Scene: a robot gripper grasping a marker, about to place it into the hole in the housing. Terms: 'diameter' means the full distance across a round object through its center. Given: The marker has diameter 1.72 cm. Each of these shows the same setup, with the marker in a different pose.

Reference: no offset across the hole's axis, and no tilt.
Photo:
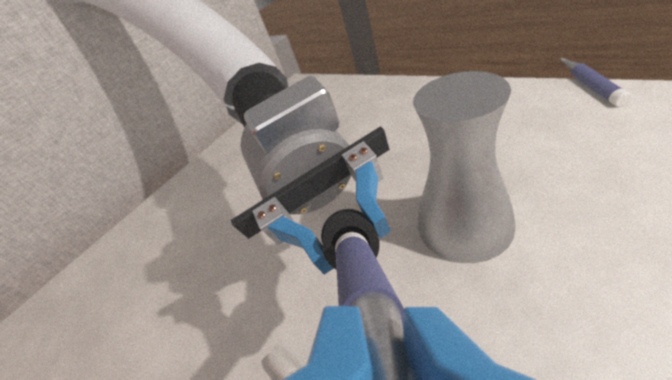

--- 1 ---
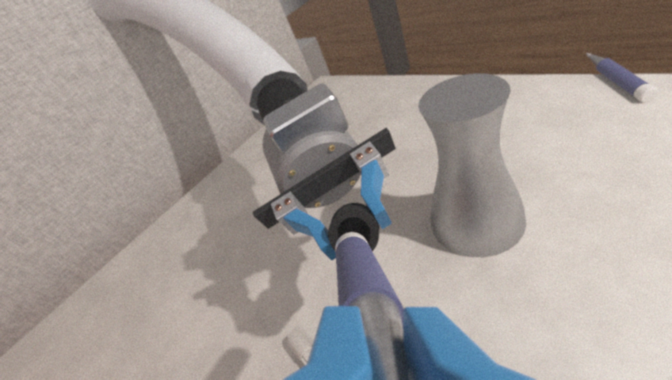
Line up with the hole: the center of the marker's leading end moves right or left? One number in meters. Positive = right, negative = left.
0.0000

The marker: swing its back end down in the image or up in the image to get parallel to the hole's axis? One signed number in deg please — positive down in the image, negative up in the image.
0

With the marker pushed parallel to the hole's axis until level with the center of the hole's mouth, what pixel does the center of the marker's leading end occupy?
[353, 237]

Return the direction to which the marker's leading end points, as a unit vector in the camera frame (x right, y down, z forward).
[-0.01, -0.03, 1.00]
